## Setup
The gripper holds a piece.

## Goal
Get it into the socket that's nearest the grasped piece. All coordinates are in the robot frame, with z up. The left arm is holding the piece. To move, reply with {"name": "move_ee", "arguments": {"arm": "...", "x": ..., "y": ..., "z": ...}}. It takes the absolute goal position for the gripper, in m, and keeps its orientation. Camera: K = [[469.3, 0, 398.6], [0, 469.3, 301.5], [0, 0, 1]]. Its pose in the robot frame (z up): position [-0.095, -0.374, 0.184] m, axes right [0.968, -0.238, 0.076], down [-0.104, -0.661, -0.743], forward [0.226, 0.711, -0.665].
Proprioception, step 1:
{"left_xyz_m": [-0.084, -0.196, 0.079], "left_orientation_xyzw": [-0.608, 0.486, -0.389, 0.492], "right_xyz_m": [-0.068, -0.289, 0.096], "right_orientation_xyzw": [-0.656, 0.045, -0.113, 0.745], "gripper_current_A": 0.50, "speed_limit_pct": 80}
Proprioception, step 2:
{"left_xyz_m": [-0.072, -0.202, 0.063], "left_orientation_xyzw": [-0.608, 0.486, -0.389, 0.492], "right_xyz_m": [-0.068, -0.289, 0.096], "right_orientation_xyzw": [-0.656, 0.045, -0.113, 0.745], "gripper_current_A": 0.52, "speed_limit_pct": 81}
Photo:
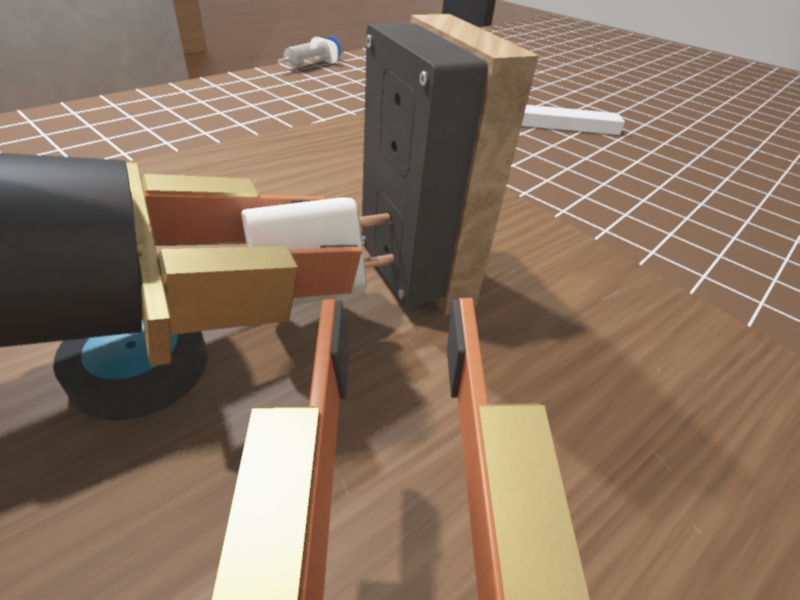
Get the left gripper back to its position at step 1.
{"name": "move_ee", "arguments": {"arm": "left", "x": -0.084, "y": -0.196, "z": 0.079}}
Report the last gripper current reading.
0.52 A
